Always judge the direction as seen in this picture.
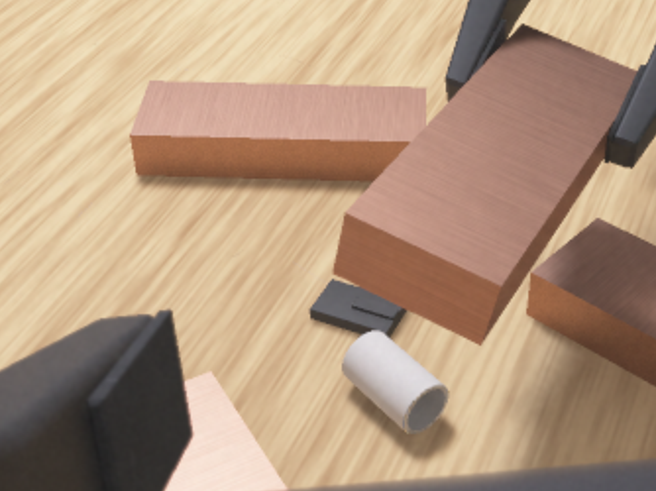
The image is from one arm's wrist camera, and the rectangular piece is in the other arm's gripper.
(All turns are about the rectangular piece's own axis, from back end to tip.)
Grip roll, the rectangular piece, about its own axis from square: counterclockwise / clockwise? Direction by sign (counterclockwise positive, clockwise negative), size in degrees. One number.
-4
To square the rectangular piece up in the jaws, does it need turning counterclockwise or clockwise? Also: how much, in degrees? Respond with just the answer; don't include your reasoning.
4 deg counterclockwise
